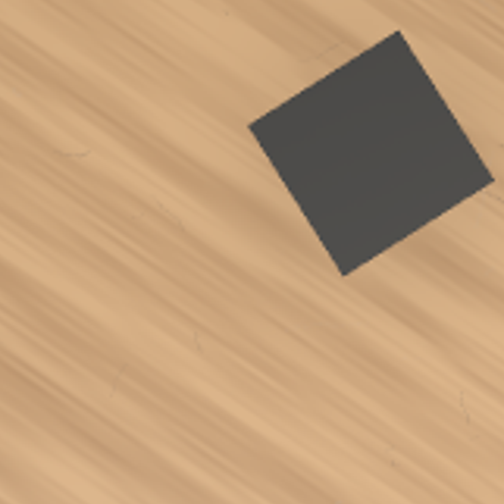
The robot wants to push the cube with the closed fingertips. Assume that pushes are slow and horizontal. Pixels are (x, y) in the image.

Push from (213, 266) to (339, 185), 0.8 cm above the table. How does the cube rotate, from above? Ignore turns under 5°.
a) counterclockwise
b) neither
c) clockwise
b
